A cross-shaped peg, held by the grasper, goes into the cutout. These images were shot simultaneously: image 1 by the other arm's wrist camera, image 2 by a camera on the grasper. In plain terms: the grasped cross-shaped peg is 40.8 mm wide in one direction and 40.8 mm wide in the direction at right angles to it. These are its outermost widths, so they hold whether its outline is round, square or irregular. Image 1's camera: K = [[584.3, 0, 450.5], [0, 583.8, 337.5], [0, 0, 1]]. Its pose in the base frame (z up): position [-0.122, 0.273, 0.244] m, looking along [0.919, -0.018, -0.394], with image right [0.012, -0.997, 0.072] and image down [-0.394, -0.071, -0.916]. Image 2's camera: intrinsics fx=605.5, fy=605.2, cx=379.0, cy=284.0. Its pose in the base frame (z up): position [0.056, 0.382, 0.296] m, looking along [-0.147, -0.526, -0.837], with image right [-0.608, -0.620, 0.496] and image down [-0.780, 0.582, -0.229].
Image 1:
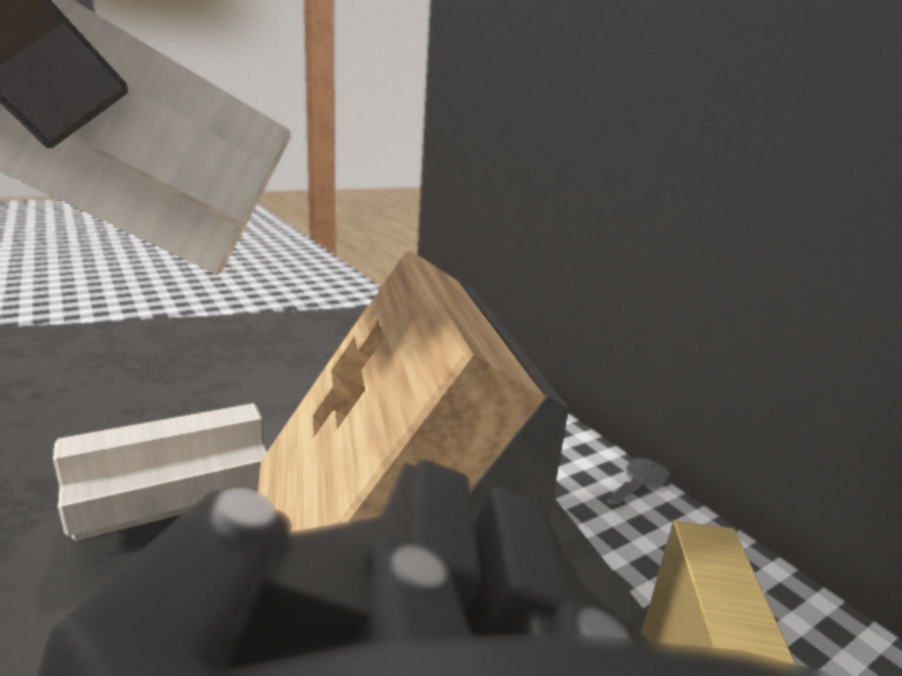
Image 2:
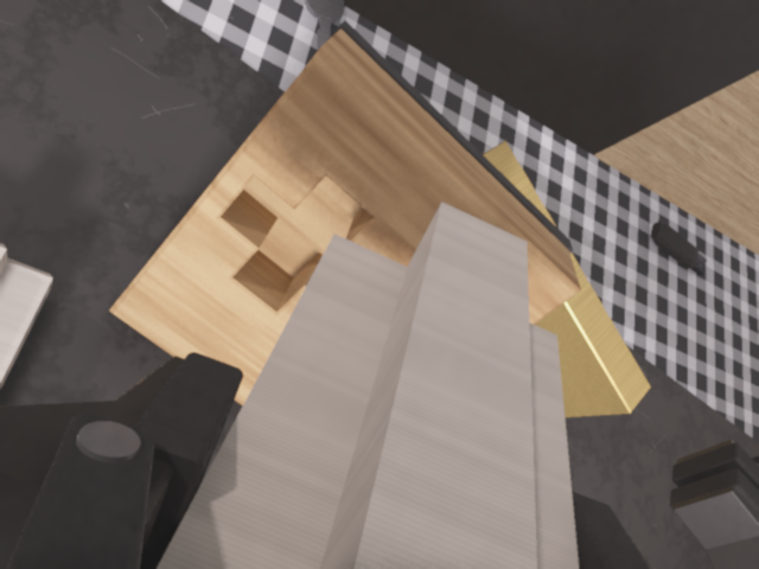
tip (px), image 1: (255, 206)
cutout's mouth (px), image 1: (344, 378)
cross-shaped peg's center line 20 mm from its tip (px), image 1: (179, 166)
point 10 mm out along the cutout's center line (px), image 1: (318, 365)
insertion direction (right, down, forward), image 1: [0.78, 0.47, 0.41]
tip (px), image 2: (429, 312)
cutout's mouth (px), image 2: (299, 250)
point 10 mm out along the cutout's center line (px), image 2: (289, 268)
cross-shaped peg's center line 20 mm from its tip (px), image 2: (413, 390)
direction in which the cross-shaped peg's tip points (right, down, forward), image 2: [0.19, -0.54, 0.82]
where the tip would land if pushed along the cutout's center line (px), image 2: (440, 195)
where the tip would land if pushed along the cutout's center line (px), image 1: (416, 305)
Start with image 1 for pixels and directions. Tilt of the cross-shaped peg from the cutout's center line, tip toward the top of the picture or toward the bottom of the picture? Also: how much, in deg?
3 degrees up
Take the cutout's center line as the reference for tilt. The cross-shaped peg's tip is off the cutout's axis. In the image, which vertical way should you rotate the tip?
Down
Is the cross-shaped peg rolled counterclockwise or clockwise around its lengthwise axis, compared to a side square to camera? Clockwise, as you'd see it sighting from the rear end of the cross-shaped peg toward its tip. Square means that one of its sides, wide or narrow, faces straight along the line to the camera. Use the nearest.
counterclockwise
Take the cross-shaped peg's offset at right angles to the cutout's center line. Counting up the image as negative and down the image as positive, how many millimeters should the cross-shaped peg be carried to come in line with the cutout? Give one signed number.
+31 mm
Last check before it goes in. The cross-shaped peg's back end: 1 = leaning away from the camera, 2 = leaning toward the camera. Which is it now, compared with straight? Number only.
1
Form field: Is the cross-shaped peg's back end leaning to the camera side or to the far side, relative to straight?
The back end leans 3° to the far side.
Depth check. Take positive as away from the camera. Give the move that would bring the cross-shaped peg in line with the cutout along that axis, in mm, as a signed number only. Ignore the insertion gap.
+26
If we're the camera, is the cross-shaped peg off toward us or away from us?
toward us
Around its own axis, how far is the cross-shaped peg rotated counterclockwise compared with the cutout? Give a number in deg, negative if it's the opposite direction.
19
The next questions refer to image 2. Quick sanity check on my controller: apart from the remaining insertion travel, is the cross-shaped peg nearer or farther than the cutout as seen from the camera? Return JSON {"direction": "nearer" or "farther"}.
{"direction": "nearer"}
